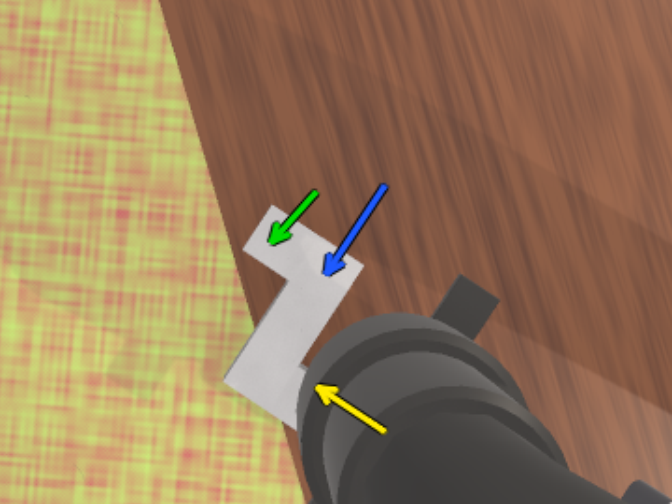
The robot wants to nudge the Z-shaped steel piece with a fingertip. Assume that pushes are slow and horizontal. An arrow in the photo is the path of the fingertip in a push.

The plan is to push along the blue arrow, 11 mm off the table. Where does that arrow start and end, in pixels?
From (384, 186) to (327, 272)

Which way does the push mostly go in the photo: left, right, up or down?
down

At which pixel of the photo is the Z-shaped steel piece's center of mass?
(293, 321)

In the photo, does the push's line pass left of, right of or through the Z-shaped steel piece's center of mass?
Through it

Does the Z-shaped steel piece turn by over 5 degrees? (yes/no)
no
